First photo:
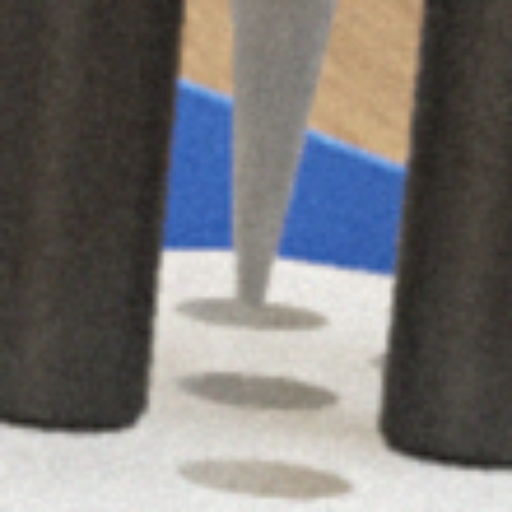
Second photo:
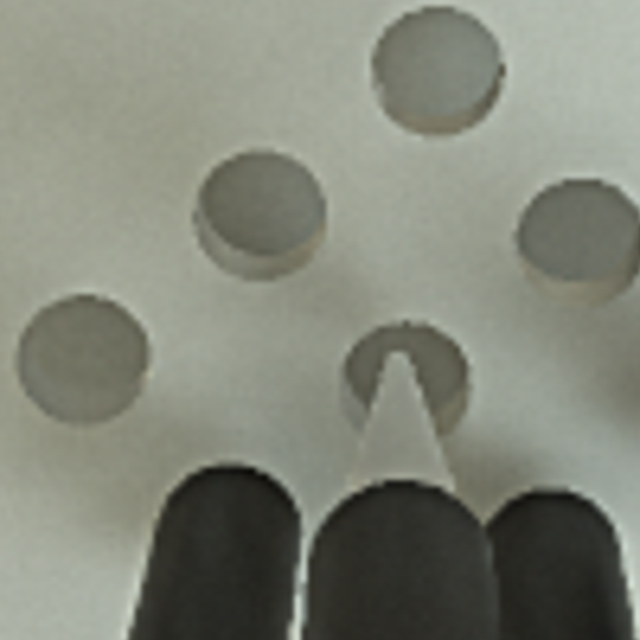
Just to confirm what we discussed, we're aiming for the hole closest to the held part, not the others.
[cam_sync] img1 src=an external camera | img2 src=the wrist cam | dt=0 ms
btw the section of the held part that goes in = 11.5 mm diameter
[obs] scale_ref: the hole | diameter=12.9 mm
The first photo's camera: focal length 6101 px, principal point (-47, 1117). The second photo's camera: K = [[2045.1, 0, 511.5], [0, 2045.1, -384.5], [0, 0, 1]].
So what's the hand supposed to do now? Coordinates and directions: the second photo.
Shift the held part 0.8 mm to the right and 4.8 mm further from the camera. Then guide it straight in.
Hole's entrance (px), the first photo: (257, 391)
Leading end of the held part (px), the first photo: (249, 303)
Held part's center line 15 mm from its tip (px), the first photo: (271, 108)
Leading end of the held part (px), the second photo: (397, 363)
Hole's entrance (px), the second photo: (405, 386)
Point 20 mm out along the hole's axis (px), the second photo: (403, 486)
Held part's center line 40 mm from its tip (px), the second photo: (400, 585)
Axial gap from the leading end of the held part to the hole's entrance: 5.8 mm
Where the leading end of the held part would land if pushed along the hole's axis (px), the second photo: (398, 338)
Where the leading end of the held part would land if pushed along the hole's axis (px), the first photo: (241, 377)
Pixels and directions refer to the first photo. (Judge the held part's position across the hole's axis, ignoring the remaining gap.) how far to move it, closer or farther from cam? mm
closer, 4.7 mm
